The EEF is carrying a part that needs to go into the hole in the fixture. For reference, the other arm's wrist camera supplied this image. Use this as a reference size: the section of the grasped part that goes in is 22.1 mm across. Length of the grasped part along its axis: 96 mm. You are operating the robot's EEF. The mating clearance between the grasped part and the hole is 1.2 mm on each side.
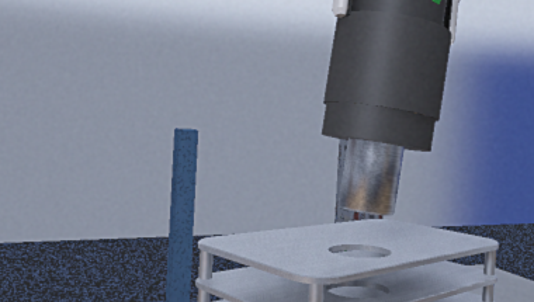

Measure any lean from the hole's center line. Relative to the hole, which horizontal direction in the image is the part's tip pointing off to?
Left
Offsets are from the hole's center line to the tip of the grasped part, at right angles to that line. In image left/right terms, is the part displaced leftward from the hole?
No
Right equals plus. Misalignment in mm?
1.3 mm
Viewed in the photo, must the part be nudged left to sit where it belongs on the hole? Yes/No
Yes
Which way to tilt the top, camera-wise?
Toward the camera.
